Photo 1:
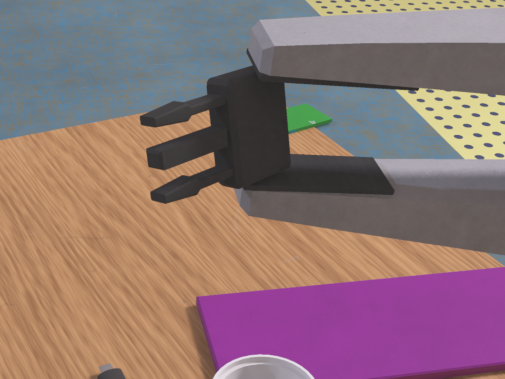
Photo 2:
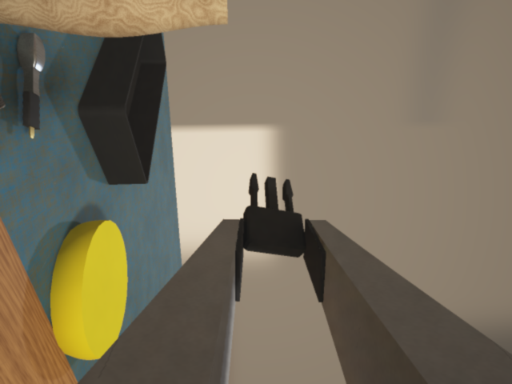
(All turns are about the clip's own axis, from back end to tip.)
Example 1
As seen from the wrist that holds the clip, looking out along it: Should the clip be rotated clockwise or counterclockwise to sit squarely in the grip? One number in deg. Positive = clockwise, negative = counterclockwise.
-16
